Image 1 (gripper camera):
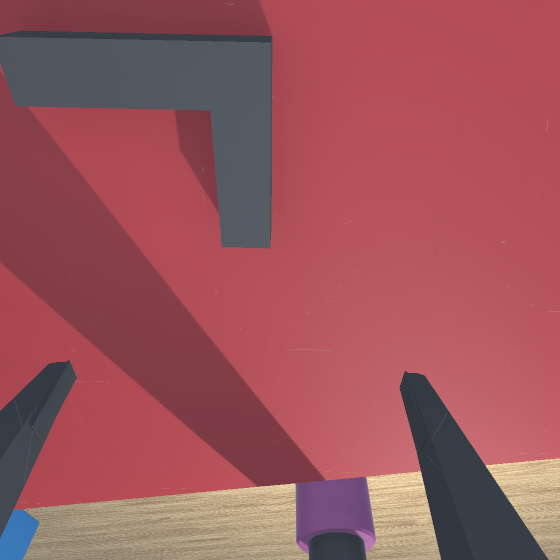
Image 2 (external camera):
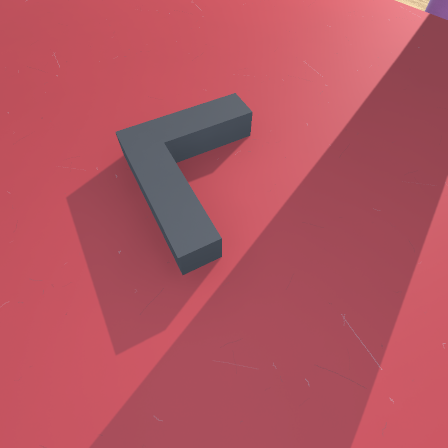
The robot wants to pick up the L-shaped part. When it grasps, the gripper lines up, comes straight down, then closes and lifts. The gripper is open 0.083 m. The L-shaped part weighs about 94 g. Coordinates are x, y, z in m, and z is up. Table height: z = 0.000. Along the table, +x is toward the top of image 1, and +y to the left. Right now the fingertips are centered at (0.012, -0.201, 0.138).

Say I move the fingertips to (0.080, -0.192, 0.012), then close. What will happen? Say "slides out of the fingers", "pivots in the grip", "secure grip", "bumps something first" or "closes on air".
closes on air

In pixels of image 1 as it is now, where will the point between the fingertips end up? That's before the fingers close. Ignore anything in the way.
(237, 14)

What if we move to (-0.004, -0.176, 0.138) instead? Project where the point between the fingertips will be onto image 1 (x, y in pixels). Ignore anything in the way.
(152, 411)

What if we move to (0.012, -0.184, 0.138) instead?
(172, 373)

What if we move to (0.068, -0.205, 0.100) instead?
(259, 101)

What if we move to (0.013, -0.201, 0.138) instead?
(237, 371)

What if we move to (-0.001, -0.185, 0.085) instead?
(212, 285)

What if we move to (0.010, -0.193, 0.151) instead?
(201, 423)

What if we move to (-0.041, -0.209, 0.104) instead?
(275, 395)
